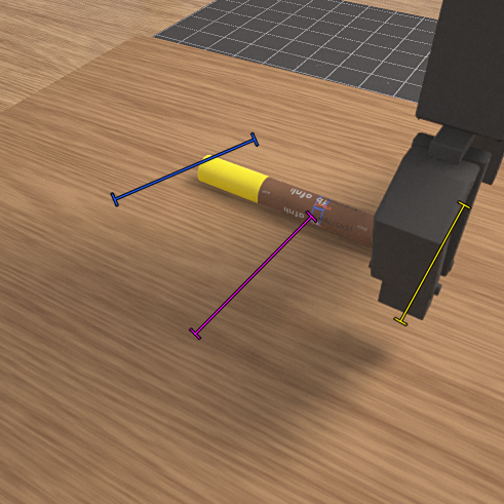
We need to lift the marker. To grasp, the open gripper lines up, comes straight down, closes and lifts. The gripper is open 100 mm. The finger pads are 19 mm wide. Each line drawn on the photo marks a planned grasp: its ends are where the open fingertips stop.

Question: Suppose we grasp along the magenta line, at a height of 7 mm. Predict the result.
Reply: A finger hits the marker on the way in.
